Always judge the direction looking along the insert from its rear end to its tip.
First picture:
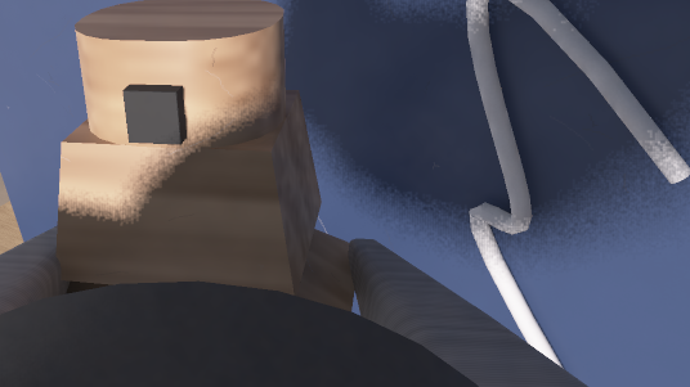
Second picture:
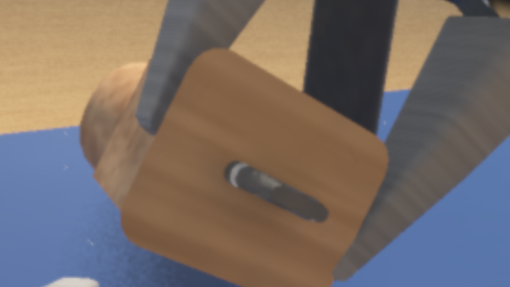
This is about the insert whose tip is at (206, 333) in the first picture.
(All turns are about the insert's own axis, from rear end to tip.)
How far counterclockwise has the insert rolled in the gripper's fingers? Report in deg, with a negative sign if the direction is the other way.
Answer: -12

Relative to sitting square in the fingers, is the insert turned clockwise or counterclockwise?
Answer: Clockwise
